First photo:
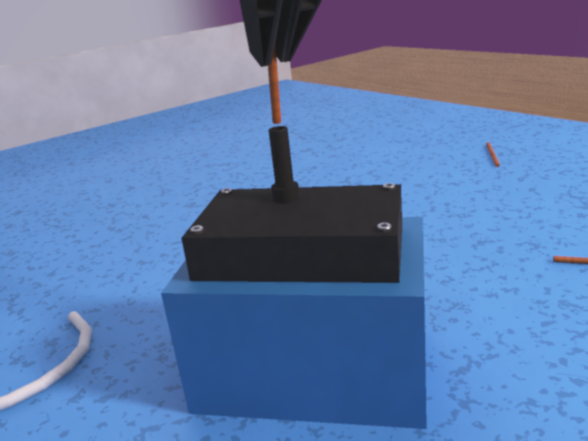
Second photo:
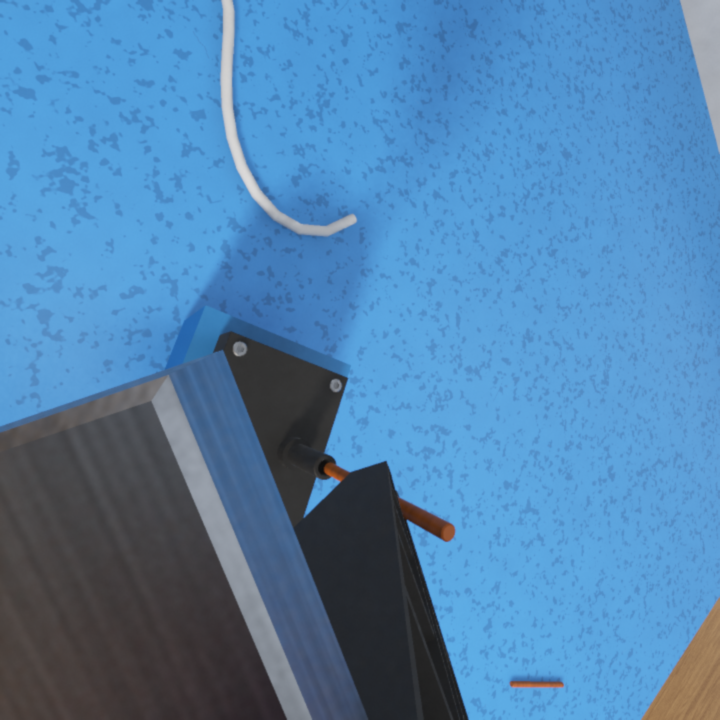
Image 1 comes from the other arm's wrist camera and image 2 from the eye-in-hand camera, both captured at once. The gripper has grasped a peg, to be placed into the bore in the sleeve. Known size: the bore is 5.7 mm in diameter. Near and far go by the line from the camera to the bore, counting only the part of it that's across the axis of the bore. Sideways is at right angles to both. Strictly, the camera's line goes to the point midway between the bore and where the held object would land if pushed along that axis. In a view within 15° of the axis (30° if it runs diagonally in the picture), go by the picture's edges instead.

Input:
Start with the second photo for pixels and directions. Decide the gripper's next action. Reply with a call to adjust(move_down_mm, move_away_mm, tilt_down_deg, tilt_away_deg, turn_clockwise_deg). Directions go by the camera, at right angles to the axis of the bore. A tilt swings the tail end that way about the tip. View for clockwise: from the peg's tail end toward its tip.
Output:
adjust(0.2, -0.2, -2, -1, 0)
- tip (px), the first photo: (276, 123)
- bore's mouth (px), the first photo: (277, 128)
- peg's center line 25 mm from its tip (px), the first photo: (272, 66)
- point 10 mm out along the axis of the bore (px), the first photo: (275, 106)
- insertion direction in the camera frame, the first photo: [0.11, 0.91, 0.40]
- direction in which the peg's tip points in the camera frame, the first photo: [0.07, 0.91, 0.40]
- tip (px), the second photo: (329, 468)
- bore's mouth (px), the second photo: (325, 467)
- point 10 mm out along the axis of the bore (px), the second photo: (338, 473)
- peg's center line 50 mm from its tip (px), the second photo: (413, 513)
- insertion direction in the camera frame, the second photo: [-0.48, 0.02, 0.88]
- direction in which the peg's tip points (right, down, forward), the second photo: [-0.48, -0.02, 0.88]
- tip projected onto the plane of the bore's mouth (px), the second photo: (326, 467)
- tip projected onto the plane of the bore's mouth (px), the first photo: (277, 128)
